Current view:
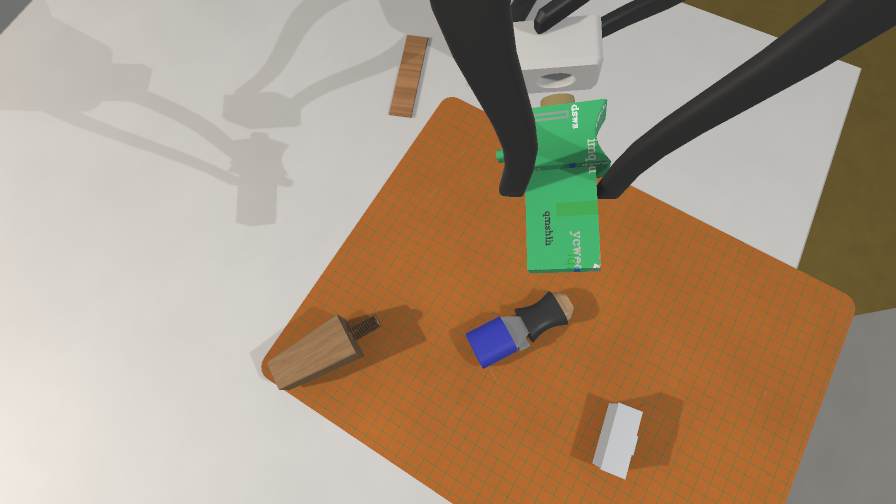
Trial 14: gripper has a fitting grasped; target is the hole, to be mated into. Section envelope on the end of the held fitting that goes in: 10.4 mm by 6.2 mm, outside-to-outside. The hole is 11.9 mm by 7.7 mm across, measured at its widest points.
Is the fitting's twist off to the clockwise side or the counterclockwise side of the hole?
counterclockwise
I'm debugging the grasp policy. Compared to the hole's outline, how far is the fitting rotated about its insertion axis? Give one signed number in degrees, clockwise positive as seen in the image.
-7°
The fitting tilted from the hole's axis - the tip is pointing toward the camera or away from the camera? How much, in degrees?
0°
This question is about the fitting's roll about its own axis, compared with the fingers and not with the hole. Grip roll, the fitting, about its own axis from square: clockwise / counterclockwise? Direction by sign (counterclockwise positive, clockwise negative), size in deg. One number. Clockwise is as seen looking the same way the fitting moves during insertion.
16
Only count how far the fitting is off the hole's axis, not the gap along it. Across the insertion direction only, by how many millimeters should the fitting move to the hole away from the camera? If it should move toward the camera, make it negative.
+4.9 mm
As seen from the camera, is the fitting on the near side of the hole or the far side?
near
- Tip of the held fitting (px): x=557, y=98
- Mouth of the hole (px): x=555, y=80
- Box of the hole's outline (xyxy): [537, 74, 574, 87]
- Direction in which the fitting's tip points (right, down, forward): [0.01, -0.98, 0.19]
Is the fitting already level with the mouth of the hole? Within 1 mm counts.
No
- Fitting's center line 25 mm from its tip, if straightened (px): x=559, y=174
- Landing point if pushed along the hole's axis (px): x=556, y=72
